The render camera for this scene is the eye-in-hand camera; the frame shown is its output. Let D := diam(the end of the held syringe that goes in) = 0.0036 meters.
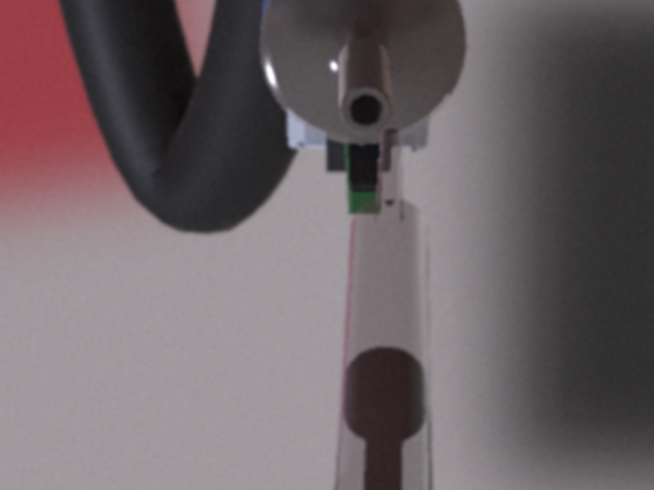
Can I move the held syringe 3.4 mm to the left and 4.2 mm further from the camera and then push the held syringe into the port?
No. Tilt the held syringe's tail end 3 degrees to the right and 6 degrees nearer to the camera, pivoting on its tip. Then make that move, and guide it straight in.
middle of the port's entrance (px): (366,110)
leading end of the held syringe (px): (391,137)
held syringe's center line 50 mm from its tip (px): (385,357)
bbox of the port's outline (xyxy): [349, 94, 382, 125]
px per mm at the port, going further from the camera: 6.0
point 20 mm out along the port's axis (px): (368,163)
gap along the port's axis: 20.9 mm
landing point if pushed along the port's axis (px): (386,83)
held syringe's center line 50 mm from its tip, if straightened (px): (407,318)
